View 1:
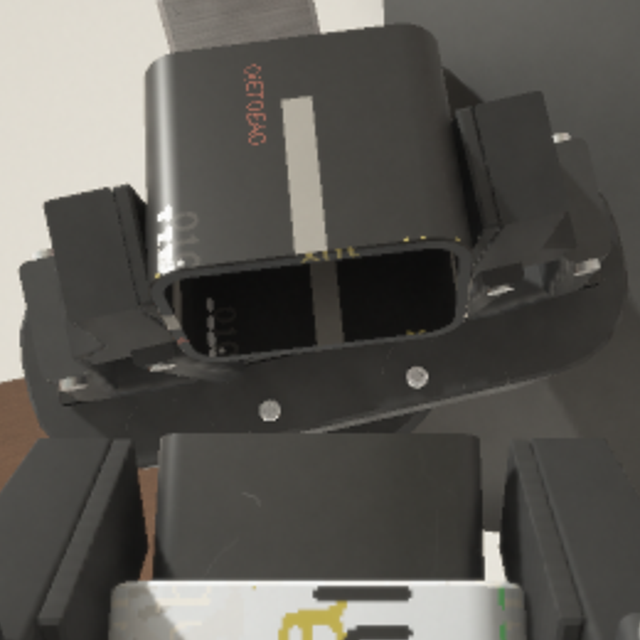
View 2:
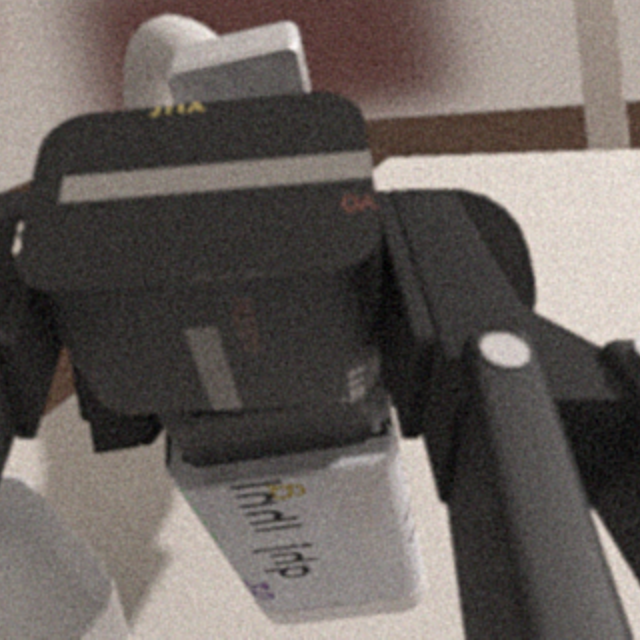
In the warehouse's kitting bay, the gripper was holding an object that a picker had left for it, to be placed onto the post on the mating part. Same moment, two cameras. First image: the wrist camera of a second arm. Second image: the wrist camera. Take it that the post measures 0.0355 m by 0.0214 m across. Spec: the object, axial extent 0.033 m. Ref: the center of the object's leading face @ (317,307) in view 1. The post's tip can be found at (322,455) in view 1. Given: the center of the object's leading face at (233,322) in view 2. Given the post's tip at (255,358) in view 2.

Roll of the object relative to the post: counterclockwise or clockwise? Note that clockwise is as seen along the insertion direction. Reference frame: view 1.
clockwise

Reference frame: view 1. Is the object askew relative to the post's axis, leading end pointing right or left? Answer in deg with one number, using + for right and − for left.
5

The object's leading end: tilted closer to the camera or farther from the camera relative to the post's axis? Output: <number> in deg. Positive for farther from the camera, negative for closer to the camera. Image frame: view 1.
-6

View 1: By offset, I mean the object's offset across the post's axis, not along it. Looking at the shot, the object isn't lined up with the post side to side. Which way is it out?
Left

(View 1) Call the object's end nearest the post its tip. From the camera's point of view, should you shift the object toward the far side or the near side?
The near side
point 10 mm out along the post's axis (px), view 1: (323,375)
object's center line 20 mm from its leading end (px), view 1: (305,182)
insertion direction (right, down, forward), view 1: [0.00, 0.96, -0.27]
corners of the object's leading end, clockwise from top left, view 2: (110,257), (361,238), (383,402), (89,416)
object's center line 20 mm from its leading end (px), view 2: (212,247)
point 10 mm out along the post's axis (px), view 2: (242,326)
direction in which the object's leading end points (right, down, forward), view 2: [0.14, 0.65, 0.74]
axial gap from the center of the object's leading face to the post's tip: 21.9 mm
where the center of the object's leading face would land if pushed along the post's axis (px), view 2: (264,394)
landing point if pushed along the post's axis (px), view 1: (315,468)
